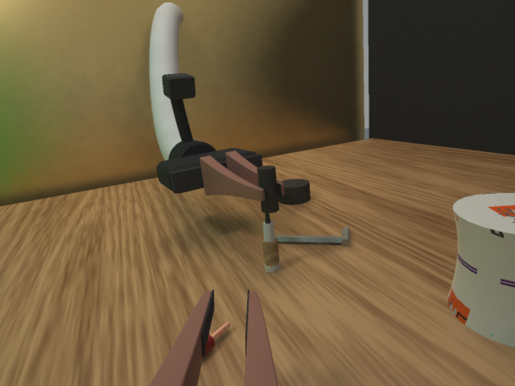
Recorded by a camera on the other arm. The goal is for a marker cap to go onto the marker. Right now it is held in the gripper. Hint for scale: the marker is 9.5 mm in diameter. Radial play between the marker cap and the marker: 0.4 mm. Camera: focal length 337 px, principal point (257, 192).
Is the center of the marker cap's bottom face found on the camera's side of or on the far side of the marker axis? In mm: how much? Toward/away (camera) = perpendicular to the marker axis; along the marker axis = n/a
Can't tell exactly from this view: probably between 7.0 mm to the camera's side and 3.0 mm to the far side. I'd look again from closer, or from another side.
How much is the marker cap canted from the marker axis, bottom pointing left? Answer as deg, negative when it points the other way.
0
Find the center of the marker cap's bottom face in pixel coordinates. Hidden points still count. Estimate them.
(270, 210)
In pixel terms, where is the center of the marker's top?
(266, 211)
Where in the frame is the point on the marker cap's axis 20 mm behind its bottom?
(268, 186)
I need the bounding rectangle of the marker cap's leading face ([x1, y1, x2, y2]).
[261, 207, 279, 213]
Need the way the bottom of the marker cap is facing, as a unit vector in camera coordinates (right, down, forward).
[0.10, 0.95, 0.29]
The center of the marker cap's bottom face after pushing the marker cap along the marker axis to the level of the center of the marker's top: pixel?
(270, 212)
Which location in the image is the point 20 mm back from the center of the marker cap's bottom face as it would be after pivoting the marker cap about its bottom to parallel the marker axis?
(268, 186)
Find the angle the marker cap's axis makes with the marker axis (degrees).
0
